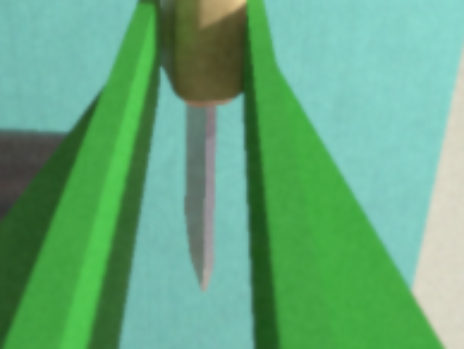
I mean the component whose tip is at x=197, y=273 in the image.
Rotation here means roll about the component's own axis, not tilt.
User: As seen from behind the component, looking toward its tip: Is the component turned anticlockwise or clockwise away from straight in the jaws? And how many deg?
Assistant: Anticlockwise, 14°
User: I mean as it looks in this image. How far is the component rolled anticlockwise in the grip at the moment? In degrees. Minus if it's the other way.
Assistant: 14
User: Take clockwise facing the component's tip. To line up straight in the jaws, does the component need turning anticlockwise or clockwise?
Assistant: Anticlockwise
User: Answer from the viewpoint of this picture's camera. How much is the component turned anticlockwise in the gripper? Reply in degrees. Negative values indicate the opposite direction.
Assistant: 14
